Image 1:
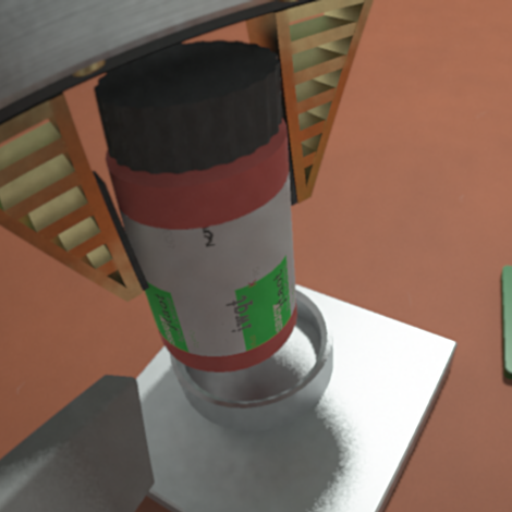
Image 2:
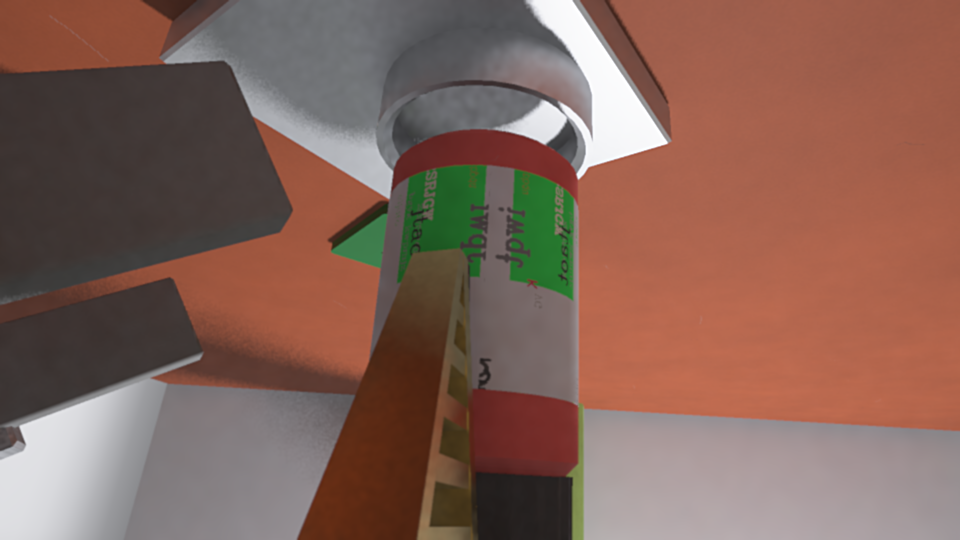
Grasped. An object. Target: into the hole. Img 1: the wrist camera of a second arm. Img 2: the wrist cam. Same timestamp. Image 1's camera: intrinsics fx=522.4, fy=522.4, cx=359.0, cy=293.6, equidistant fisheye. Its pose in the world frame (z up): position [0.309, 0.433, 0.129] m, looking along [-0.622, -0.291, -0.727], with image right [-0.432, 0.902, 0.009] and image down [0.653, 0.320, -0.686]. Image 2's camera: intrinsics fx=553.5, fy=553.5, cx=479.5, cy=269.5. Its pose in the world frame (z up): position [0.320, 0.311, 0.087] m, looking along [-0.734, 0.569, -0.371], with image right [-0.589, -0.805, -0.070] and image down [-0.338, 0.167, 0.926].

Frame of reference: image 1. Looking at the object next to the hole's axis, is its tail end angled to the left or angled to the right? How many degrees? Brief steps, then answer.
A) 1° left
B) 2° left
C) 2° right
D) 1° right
Leading end at x=228, y=321
50 mm back along its center line: x=196, y=144
If it were straight, that would be at x=186, y=148
The difference has a component of 9.7 px to the right
At about 5.22 px/mm, that's 9.7 / 5.22 = 1.9 mm
Its tail end leans asin(1.9 / 50) = 2° that way, so its leading end points to the left
Answer: C
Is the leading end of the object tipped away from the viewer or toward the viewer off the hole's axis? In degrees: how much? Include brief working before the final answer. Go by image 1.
Leading end at x=228, y=321
50 mm back along its center line: x=196, y=144
If it were straight, that would be at x=186, y=148
The difference has a component of 2.1 px away from the viewer
At about 2.47 px/mm, that's 2.1 / 2.47 = 0.9 mm
Its tail end leans asin(0.9 / 50) = 1° that way, so its leading end points toward the viewer
Answer: Toward, 1°
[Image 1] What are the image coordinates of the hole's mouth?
x=249, y=336
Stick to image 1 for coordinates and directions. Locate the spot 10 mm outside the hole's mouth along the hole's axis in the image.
x=243, y=311
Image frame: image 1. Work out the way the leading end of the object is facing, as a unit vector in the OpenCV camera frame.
[-0.04, 0.71, 0.71]
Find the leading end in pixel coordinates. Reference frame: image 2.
x=485, y=175
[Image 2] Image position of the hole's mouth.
x=483, y=154
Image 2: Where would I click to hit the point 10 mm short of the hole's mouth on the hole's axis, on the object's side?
x=480, y=196
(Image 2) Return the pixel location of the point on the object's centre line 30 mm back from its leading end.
x=476, y=326
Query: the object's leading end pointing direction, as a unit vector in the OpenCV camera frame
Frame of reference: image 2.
[0.06, -0.94, 0.33]
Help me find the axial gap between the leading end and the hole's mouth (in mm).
7.7 mm
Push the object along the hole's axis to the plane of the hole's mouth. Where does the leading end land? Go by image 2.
x=488, y=142
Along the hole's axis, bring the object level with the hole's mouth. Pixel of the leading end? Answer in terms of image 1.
x=233, y=340
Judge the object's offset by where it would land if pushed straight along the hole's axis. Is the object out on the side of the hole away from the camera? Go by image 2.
No
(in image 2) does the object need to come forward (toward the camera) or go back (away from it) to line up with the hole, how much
back, 4.3 mm
